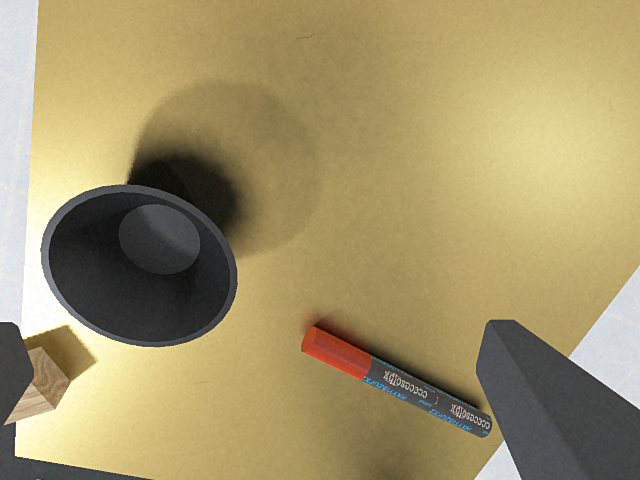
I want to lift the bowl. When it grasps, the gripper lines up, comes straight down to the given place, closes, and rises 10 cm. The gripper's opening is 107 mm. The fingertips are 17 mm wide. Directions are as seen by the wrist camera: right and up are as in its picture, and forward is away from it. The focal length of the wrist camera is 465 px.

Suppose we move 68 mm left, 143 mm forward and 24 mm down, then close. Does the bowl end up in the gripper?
No

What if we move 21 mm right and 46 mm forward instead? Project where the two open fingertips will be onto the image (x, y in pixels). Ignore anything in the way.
(178, 316) and (496, 314)

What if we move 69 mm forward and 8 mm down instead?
(141, 328) and (419, 326)

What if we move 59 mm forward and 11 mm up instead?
(130, 280) and (425, 280)

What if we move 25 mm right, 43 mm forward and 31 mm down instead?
(187, 413) and (511, 409)
